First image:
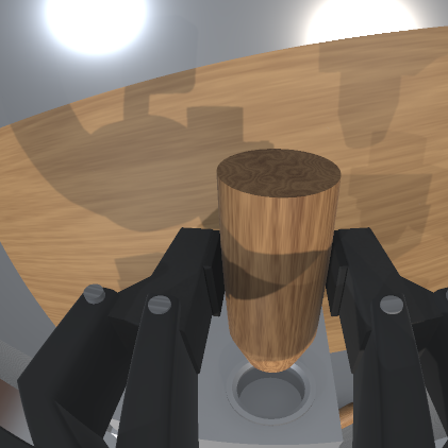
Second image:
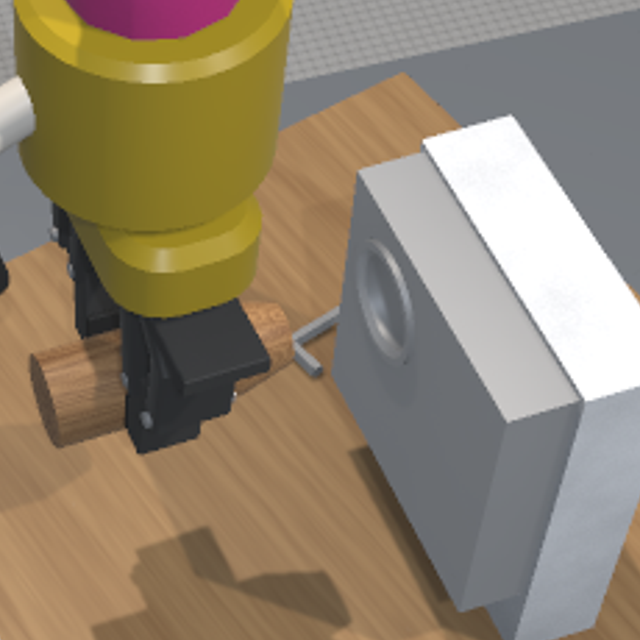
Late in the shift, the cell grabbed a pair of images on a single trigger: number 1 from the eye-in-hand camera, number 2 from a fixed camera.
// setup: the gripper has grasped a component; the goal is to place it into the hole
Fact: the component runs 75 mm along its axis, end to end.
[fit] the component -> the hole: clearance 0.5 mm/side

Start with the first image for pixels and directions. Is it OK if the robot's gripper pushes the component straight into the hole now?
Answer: Yes. It's lined up and straight, so guide it straight in.

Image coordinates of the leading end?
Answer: [272, 351]

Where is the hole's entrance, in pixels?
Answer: [271, 386]

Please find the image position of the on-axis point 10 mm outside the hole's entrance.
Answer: [271, 377]

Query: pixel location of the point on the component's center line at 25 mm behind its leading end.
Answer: [273, 311]

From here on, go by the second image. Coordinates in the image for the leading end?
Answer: [281, 333]

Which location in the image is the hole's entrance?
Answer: [380, 304]

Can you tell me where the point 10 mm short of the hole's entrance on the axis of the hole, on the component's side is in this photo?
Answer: [349, 312]

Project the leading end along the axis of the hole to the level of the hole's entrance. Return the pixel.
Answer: [380, 304]

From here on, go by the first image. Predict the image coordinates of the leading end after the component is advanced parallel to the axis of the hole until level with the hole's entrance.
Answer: [270, 386]

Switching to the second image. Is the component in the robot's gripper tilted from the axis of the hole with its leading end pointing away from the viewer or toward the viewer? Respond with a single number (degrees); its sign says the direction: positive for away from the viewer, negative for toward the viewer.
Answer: 0
